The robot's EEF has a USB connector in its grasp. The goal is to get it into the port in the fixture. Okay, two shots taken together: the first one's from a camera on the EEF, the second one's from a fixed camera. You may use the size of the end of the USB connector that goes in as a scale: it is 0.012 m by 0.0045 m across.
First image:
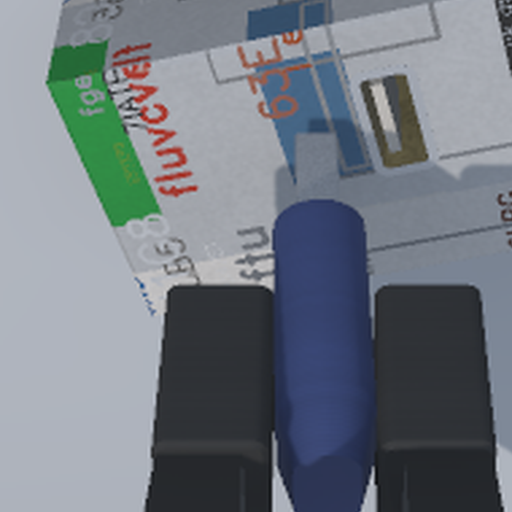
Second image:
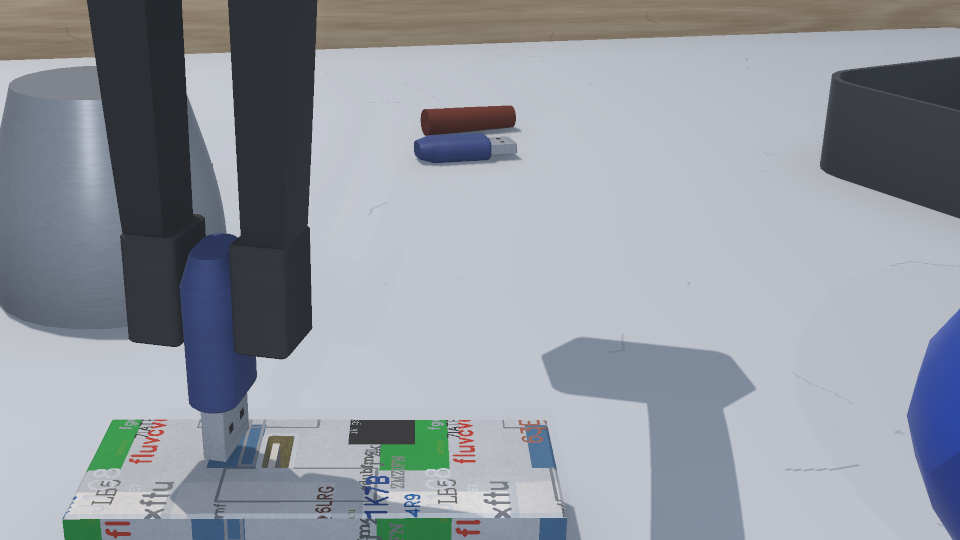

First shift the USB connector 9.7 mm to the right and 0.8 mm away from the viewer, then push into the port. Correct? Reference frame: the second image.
No. Swing the USB connector's back end 5 degrees away from the viewer, pivoting on its tip. Twist it 14 degrees anticlockwise, as seen from its back end. Then make that move, and guide it straight in.
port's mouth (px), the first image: [394, 121]
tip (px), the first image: [316, 170]
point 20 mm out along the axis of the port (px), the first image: [401, 245]
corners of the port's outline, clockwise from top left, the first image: [358, 81], [405, 72], [429, 160], [384, 169]
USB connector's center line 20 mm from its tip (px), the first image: [321, 309]
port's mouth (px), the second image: [278, 451]
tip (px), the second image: [227, 443]
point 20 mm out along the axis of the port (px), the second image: [274, 359]
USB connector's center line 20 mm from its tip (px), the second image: [221, 353]
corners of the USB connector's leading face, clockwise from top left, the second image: [228, 425], [249, 428], [225, 463], [203, 459]
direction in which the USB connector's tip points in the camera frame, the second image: [-0.04, 0.90, 0.44]
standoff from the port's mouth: 3.0 mm
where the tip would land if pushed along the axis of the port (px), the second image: [227, 457]
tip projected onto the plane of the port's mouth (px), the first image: [316, 153]
